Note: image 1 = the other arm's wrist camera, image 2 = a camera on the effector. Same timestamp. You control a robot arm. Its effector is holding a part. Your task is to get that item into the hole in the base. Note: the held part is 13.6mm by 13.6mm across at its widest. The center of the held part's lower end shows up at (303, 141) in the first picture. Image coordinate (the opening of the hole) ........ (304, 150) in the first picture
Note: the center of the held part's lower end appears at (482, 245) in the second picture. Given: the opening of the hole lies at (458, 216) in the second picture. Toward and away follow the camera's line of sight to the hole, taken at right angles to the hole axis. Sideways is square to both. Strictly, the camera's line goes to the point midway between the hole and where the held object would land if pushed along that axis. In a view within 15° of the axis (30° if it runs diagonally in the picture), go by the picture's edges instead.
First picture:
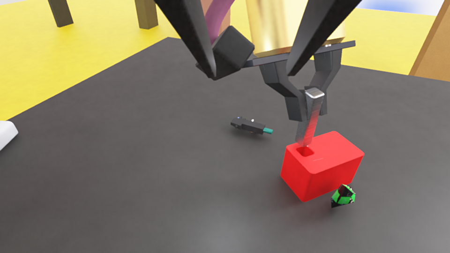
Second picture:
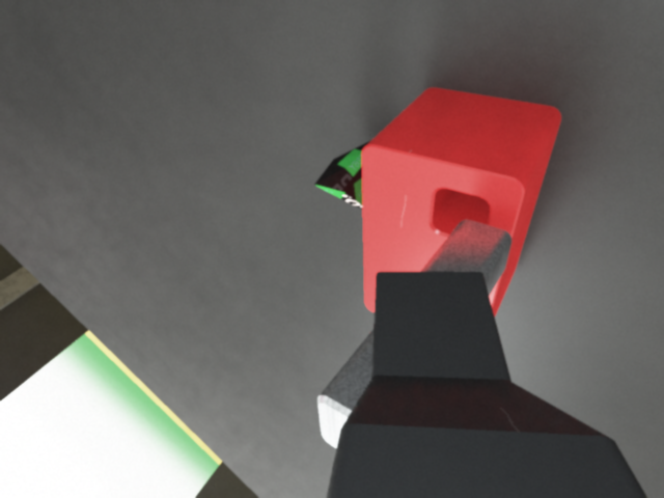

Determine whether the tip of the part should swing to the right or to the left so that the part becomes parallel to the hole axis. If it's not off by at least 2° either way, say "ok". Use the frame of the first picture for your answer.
ok

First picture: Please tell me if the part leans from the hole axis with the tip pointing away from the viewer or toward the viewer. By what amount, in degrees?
6° away

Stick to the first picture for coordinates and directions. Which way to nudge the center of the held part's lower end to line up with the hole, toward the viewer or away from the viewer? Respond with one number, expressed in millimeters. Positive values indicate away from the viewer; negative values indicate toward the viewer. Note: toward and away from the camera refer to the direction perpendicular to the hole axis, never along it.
-8

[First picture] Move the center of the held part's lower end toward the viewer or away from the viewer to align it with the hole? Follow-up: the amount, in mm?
8 mm toward

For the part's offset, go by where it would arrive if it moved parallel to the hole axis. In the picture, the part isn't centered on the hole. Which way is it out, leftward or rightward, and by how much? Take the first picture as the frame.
Leftward, 4 mm

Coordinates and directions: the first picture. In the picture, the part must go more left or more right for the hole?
More right

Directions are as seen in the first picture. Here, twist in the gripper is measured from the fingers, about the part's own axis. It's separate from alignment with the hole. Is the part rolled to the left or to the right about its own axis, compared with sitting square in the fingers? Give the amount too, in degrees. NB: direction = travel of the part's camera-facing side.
0°

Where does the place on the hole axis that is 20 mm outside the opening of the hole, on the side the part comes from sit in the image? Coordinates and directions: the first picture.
(309, 135)

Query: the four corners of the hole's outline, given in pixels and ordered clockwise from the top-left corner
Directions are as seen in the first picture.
(294, 148), (306, 144), (315, 153), (303, 157)

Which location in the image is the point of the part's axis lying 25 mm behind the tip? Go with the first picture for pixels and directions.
(307, 123)

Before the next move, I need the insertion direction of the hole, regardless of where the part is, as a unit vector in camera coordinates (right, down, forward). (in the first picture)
[-0.02, 0.80, 0.60]

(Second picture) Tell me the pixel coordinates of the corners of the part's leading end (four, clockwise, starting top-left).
(463, 219), (510, 232), (501, 270), (457, 256)

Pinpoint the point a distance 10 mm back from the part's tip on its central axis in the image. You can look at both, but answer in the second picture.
(468, 266)

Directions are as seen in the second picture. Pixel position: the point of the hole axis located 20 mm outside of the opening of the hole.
(429, 262)

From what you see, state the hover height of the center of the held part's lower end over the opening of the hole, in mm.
4

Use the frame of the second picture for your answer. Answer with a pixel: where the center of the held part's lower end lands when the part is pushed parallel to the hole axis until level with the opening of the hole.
(488, 235)

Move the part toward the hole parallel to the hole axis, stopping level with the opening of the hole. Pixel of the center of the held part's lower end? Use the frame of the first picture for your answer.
(302, 145)
